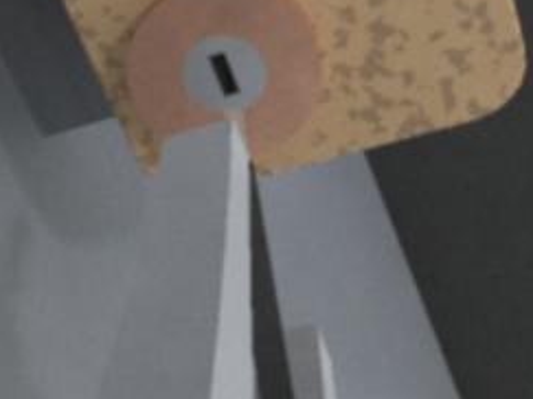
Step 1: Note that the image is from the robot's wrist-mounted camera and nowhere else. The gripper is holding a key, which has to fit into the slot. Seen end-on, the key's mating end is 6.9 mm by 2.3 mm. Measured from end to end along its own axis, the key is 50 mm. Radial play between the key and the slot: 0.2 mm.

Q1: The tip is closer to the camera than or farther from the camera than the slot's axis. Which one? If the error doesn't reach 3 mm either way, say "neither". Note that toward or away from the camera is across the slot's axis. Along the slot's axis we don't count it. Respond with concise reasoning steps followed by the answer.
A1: Tip at (234, 120), slot at (224, 74)
Gap along the axis ≈ 15.4 mm
Pushed straight in, it lands at (240, 70)
Its miss has a component of 6.0 px closer to the camera
Scale that way ≈ 5.87 px/mm
Offset = 6.0 / 5.87 = 1.0 mm
Answer: neither
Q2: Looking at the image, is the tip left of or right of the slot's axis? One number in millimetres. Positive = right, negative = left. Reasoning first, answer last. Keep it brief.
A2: Tip at (234, 120), slot at (224, 74)
Gap along the axis ≈ 15.4 mm
Pushed straight in, it lands at (240, 70)
Its miss has a component of 15.4 px right
Scale that way ≈ 6.59 px/mm
Offset = 15.4 / 6.59 = 2.3 mm
Answer: 2.3
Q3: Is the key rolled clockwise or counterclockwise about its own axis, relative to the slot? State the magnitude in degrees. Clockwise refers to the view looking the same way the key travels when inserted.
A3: 11° clockwise
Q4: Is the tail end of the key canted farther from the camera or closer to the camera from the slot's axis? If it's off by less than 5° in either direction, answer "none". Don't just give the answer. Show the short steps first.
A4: Tip at (234, 120)
30 mm back along its center line: (253, 247)
If it were straight, that would be at (220, 250)
The difference has a component of 5.3 px closer to the camera
At about 7.13 px/mm, that's 5.3 / 7.13 = 0.7 mm
Its tail end leans asin(0.7 / 30) = 1° that way, so its tip points farther from the camera
Answer: none
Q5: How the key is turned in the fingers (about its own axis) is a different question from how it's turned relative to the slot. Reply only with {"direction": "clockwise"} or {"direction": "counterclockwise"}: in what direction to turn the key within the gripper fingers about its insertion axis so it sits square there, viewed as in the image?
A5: {"direction": "counterclockwise"}
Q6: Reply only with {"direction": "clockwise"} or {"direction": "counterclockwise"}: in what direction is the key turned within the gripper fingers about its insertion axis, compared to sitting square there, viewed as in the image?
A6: {"direction": "clockwise"}
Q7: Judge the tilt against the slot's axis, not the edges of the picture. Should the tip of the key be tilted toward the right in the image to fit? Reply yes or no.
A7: yes
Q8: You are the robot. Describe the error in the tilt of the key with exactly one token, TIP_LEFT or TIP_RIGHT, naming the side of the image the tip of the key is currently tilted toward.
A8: TIP_LEFT
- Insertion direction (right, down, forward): [0.05, -0.49, 0.87]
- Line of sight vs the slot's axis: 27°
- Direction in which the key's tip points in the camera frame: [-0.08, -0.48, 0.87]
